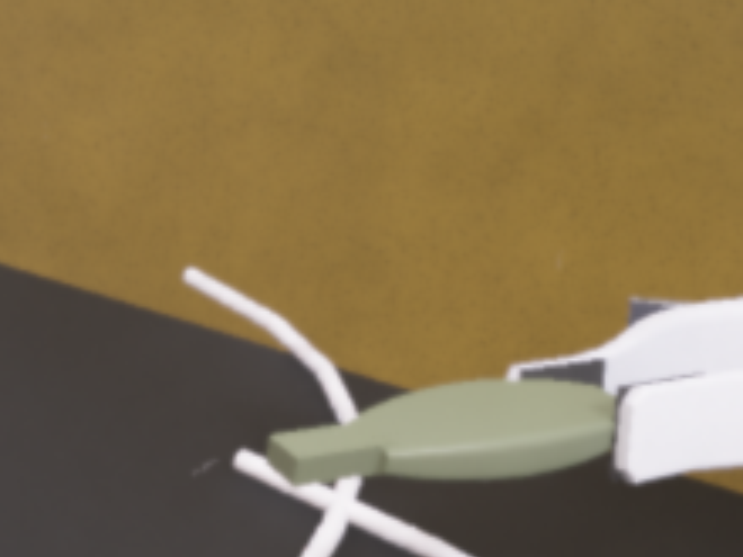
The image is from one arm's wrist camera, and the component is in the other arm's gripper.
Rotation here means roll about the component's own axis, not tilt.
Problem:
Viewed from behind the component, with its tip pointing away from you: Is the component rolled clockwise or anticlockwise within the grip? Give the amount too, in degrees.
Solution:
Anticlockwise, 14 degrees
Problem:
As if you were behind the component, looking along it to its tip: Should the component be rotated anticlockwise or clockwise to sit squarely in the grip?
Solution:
Clockwise
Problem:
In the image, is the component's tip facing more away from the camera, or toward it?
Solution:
Toward
